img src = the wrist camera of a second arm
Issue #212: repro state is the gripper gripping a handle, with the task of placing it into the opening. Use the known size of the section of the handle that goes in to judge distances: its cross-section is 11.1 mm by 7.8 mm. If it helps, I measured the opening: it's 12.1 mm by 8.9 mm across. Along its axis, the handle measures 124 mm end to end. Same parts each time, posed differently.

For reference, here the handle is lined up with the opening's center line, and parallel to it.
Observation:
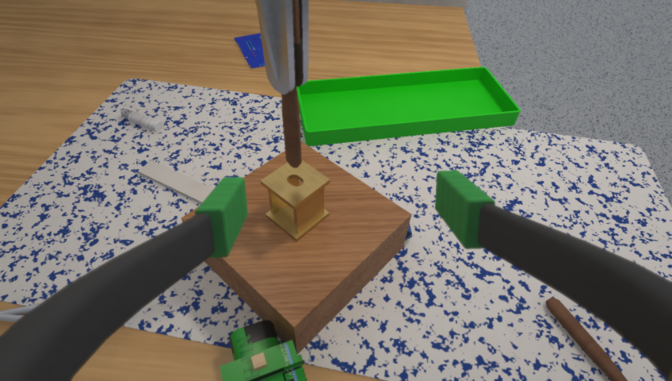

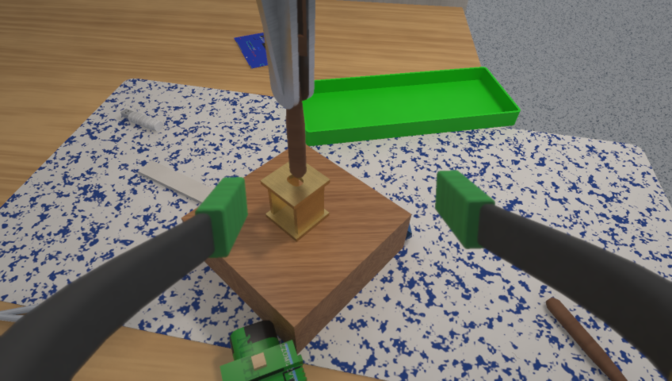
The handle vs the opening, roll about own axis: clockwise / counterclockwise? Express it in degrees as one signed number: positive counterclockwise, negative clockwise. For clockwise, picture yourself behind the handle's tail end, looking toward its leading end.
+32
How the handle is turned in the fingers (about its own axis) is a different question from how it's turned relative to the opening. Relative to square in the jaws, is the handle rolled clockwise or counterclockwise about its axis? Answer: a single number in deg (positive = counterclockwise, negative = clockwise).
+32
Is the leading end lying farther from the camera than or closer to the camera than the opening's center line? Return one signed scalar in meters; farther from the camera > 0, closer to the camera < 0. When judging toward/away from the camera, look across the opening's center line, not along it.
-0.0014
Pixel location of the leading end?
(298, 175)
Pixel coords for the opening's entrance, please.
(295, 180)
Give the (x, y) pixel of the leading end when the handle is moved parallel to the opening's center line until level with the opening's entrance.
(298, 181)

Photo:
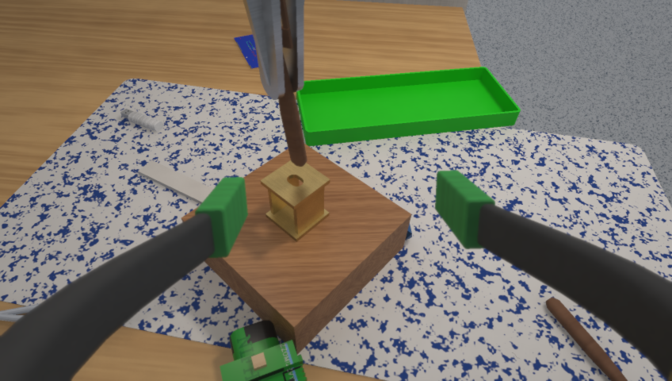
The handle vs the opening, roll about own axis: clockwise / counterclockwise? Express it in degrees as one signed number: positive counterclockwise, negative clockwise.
+18
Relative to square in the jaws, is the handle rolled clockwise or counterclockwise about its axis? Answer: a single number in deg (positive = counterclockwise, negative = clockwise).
+27
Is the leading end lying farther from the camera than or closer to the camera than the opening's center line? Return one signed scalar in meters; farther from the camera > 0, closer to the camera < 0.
+0.0032
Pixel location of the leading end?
(299, 163)
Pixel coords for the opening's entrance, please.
(295, 180)
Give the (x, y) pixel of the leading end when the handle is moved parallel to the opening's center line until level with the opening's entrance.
(300, 176)

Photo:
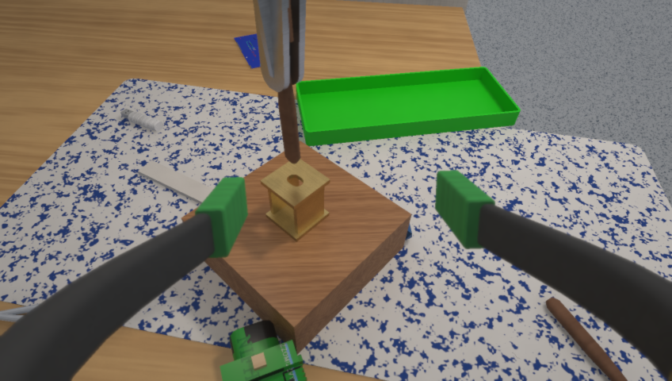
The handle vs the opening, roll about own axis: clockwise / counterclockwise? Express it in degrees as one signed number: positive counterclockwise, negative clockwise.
0
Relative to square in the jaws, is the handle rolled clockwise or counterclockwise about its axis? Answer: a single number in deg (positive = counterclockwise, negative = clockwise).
0
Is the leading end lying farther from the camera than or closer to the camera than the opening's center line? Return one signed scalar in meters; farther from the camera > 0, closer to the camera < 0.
+0.0037
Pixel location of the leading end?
(293, 160)
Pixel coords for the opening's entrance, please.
(295, 180)
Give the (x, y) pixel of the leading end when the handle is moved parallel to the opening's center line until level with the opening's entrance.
(294, 176)

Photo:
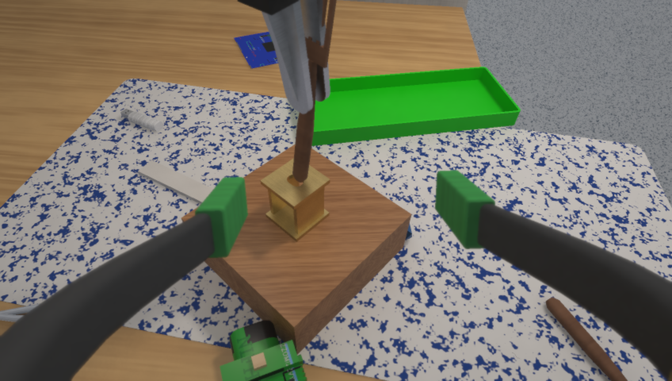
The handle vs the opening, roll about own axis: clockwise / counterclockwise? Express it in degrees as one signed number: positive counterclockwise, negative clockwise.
0
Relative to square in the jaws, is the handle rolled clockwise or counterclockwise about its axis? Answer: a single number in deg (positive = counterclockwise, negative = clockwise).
-1
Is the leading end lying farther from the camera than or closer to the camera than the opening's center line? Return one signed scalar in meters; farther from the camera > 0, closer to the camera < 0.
0.0000
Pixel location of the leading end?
(299, 179)
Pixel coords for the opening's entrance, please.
(295, 180)
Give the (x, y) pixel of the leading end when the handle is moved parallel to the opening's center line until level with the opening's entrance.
(299, 180)

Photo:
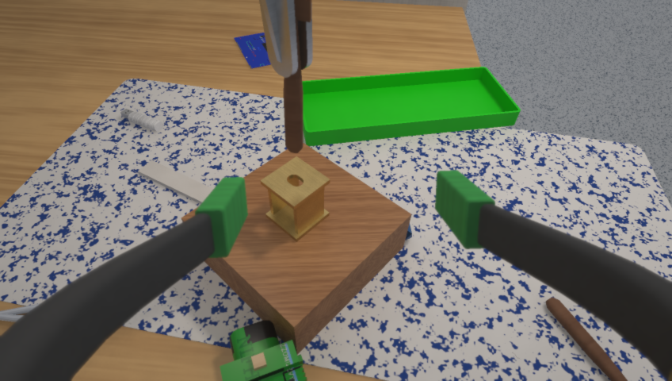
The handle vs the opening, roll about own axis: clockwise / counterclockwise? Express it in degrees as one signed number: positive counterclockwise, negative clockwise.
+28
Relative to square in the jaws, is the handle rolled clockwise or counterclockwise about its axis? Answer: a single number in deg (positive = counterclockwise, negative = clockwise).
+28
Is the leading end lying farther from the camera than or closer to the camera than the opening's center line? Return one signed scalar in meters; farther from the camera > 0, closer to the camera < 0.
+0.0028
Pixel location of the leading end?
(294, 150)
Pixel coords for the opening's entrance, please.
(295, 180)
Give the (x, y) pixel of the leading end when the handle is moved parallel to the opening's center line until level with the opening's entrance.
(296, 177)

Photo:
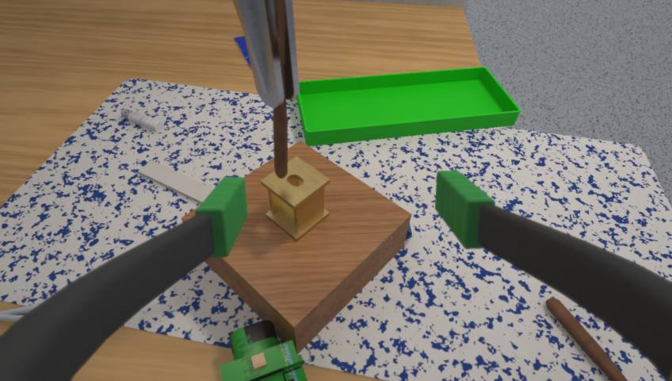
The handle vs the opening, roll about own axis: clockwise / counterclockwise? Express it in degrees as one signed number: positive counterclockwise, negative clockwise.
-32
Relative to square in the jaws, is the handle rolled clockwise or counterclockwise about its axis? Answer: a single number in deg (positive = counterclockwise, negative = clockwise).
-32
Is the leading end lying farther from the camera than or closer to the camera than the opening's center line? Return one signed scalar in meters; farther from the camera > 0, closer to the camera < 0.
-0.0034
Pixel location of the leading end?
(281, 174)
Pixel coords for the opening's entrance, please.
(295, 180)
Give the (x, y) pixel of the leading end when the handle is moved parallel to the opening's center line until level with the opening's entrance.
(282, 185)

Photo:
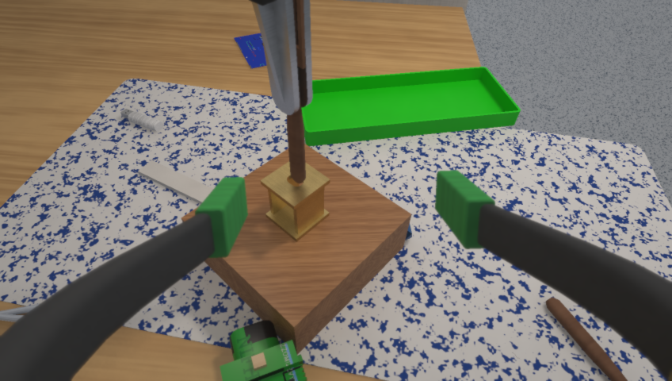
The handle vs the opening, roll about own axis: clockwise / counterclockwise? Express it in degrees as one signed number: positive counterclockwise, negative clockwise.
0
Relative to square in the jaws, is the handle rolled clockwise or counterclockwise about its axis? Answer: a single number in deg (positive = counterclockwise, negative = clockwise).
0
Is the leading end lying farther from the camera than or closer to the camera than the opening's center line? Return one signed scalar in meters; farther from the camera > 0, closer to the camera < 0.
-0.0026
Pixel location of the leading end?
(298, 180)
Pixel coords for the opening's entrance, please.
(295, 180)
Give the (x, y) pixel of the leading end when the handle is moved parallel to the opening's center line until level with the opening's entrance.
(298, 183)
